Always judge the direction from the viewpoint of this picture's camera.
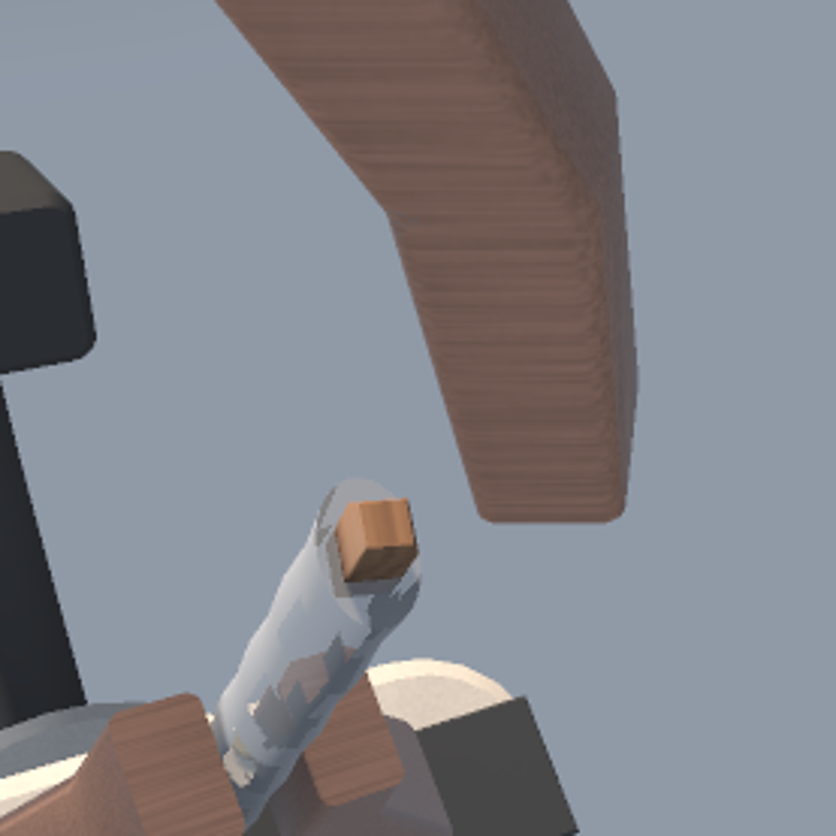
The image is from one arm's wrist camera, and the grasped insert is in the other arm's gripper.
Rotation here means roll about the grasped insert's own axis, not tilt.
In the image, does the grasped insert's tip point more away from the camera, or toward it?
Toward
